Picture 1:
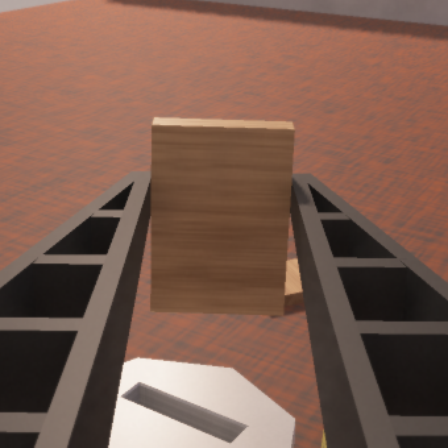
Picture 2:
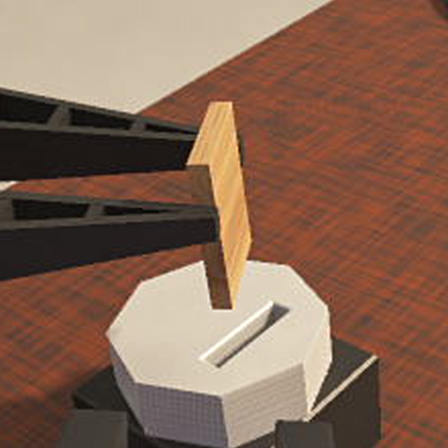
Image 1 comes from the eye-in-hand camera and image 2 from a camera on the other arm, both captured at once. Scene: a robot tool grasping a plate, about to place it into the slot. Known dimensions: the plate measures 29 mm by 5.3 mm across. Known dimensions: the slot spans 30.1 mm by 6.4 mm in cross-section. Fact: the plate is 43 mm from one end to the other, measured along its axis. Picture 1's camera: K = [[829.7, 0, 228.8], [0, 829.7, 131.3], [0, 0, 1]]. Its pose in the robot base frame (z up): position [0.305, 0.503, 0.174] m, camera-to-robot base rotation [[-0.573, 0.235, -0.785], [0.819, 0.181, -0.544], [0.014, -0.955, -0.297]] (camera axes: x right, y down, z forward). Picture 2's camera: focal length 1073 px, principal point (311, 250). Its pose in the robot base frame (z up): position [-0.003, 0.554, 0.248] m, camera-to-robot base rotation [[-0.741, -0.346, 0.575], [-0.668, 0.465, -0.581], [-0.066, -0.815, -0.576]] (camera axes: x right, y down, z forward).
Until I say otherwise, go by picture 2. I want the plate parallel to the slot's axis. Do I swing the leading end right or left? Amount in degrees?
1 degree left
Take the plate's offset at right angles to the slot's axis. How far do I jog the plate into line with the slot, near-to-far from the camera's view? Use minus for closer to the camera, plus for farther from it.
+7.5 mm
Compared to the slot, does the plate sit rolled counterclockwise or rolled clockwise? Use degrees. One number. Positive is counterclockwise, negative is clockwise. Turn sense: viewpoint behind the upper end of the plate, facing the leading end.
32
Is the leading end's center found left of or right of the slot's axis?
Left
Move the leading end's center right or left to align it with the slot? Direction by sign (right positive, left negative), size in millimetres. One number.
1.7
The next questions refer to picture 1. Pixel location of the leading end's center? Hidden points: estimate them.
(217, 308)
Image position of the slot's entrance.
(182, 410)
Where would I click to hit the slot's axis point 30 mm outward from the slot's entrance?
(182, 294)
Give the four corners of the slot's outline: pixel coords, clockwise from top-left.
(122, 396), (139, 383), (245, 426), (230, 441)
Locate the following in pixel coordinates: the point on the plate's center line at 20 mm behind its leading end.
(219, 225)
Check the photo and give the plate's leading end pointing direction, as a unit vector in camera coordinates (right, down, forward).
[-0.03, 0.95, 0.31]
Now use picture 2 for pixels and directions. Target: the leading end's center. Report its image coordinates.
(232, 274)
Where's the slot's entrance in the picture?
(246, 333)
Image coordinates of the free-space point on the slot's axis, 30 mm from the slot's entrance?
(235, 246)
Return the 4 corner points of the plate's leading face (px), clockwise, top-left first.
(232, 241), (251, 241), (232, 309), (212, 309)
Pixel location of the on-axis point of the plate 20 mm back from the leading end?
(222, 211)
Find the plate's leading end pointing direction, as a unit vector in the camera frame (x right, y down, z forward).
[0.08, 0.80, 0.59]
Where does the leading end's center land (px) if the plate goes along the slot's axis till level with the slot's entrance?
(242, 351)
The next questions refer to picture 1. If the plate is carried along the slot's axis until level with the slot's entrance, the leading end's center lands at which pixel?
(216, 410)
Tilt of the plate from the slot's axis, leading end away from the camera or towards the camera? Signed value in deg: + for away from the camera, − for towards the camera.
1
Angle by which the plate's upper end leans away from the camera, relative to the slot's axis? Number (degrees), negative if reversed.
-1
